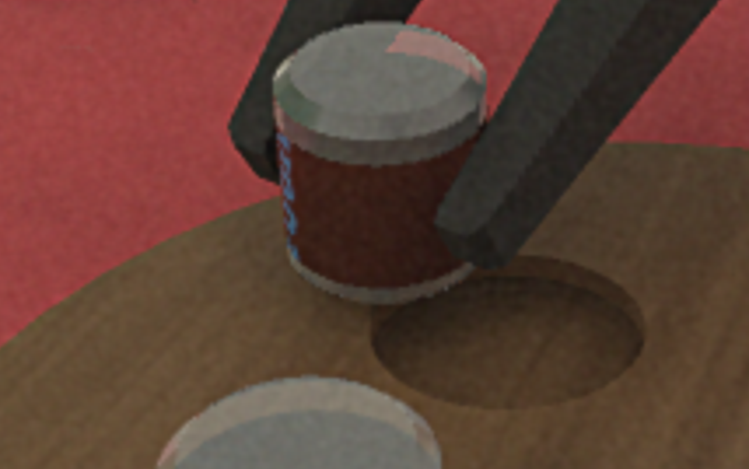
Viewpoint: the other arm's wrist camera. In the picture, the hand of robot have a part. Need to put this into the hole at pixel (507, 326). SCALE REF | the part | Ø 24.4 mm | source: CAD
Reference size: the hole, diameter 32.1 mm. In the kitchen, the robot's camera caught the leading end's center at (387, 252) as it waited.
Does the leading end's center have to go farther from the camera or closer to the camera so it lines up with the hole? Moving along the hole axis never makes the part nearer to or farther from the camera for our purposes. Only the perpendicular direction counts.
Closer

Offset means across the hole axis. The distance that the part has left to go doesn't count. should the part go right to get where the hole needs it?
yes

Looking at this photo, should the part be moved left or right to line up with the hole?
It should be moved right.

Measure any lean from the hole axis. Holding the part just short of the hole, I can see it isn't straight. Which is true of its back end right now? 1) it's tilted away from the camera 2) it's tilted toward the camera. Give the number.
2

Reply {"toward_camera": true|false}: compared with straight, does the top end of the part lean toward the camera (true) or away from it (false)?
{"toward_camera": true}

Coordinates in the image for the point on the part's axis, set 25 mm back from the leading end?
(380, 76)

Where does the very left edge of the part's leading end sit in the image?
(304, 254)

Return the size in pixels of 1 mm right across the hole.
8.6

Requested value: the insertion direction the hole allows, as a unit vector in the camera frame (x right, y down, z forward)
[0.01, 0.86, 0.51]

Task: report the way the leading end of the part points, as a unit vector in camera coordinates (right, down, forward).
[-0.01, 0.80, 0.60]

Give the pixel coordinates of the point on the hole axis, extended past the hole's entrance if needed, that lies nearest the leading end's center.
(507, 312)

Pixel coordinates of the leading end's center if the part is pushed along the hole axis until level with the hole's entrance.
(388, 265)
